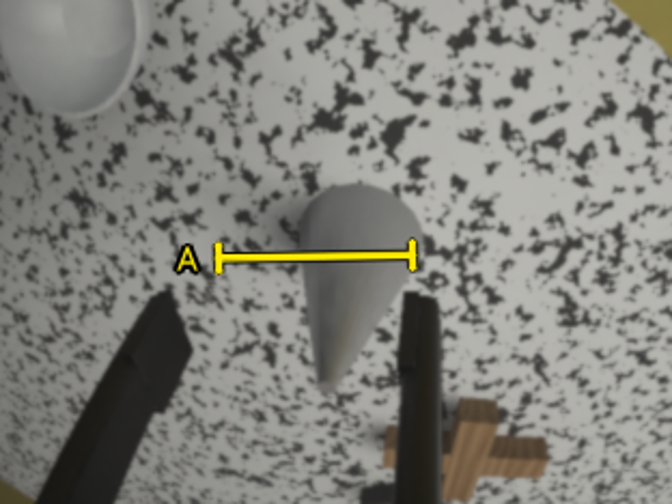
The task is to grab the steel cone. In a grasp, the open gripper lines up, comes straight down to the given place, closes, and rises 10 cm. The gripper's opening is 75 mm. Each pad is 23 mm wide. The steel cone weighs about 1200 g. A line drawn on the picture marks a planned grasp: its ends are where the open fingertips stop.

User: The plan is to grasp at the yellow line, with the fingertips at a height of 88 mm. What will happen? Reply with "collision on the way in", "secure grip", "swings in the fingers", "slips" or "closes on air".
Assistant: closes on air
